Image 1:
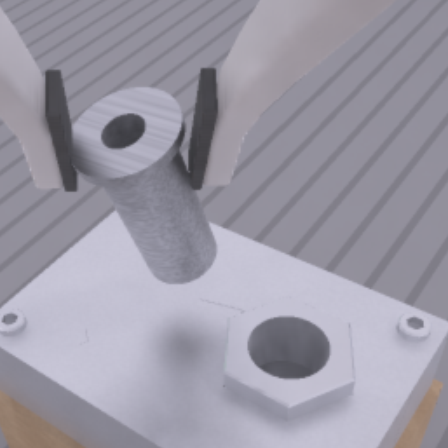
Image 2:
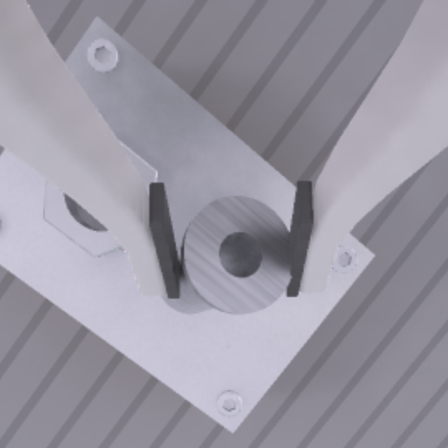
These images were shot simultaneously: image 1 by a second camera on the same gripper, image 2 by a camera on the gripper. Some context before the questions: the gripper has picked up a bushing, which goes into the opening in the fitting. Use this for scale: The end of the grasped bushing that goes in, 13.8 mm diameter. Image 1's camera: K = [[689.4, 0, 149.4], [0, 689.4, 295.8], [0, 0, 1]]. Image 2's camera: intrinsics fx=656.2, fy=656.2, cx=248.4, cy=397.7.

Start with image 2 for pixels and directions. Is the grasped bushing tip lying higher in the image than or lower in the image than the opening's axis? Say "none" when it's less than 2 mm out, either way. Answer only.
lower
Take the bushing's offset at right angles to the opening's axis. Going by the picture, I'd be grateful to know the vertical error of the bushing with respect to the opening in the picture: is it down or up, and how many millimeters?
Down, 17.4 mm
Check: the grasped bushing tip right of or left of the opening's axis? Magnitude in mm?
right, 18.3 mm
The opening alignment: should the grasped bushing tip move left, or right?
left
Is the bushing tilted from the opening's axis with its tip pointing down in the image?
yes
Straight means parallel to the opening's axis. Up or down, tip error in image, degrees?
Down 11°
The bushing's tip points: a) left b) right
a
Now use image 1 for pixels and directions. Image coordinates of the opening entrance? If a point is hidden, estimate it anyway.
x=288, y=346
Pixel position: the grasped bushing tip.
x=181, y=253
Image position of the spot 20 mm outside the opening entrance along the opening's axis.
x=296, y=267
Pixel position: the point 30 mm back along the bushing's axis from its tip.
x=131, y=147
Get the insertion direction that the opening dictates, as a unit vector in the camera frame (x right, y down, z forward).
[0.08, 0.69, 0.72]
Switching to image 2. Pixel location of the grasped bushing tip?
x=189, y=280
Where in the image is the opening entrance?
x=100, y=195
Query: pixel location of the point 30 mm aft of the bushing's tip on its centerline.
x=233, y=258
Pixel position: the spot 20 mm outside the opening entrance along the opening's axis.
x=87, y=189
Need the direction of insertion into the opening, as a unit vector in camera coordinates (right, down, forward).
[-0.10, -0.25, 0.96]
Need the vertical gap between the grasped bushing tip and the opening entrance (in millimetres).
8.6 mm
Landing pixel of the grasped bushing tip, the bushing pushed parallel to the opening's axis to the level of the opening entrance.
x=188, y=278
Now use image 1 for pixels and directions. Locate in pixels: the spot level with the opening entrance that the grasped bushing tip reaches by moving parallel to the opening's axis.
x=183, y=285
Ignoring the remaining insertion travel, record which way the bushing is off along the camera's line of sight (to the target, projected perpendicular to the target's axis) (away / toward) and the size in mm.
Away, 15.4 mm
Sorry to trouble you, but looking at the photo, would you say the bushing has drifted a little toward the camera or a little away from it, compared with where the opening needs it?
away
